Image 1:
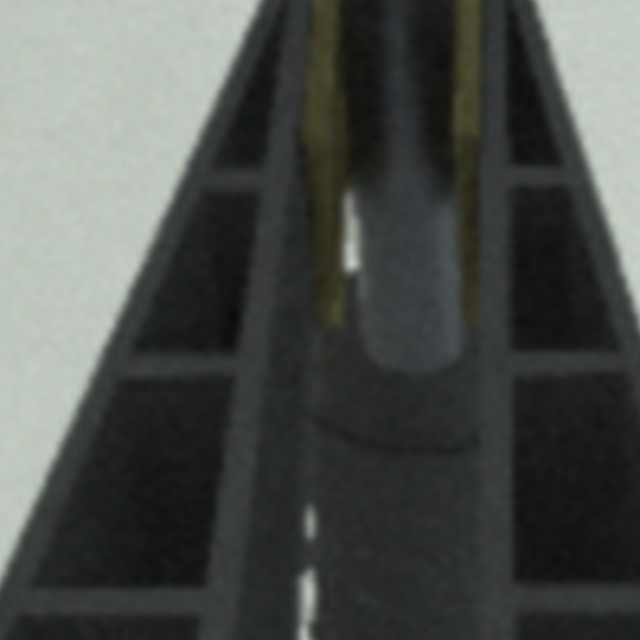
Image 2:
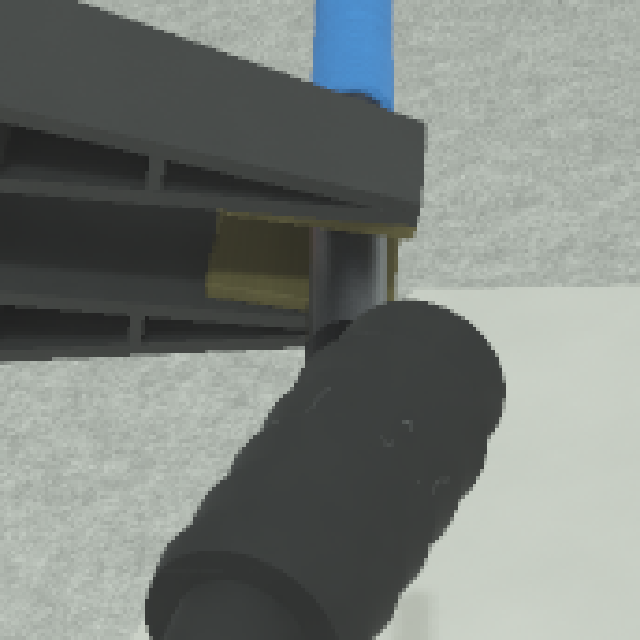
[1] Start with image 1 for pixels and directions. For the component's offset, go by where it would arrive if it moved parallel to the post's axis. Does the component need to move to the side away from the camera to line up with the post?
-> No

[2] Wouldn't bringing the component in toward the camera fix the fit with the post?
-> Yes

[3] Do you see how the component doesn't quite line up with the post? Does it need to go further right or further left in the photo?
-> It needs to go further left.

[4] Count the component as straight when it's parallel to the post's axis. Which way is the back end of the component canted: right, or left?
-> It's canted left.

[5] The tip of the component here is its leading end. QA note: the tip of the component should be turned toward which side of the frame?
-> Left

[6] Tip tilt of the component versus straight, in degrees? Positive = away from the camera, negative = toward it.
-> +21°

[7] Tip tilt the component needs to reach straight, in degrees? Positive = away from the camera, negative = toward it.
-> -21°

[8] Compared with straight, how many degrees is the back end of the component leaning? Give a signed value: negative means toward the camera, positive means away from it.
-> -21°
